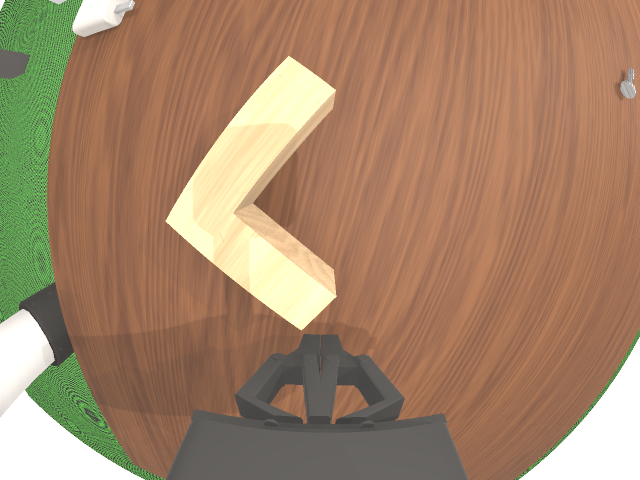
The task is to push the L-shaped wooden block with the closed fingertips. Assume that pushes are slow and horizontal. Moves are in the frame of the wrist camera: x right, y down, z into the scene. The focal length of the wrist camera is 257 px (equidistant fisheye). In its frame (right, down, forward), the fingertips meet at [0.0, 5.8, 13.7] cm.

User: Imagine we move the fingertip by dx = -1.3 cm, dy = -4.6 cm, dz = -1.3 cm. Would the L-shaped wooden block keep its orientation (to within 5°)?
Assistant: Yes.

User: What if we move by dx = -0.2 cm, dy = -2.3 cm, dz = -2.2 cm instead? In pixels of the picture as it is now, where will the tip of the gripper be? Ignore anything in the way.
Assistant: [316, 316]
